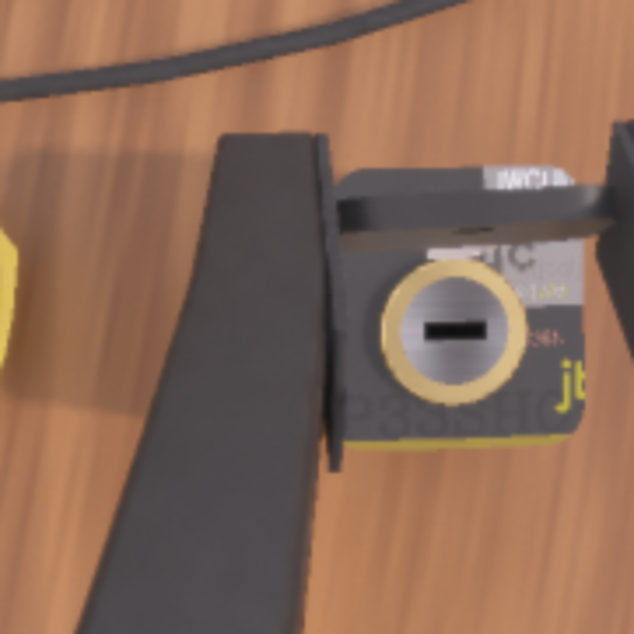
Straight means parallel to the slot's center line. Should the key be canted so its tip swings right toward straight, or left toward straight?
Left
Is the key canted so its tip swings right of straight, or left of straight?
Right
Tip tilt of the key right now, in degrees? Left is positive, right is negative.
-9°
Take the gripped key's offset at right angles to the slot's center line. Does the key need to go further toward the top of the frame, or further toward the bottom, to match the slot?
Further toward the bottom
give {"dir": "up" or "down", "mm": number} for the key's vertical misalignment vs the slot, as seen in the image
{"dir": "up", "mm": 9.6}
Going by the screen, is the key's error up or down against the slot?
The error is up on the screen.
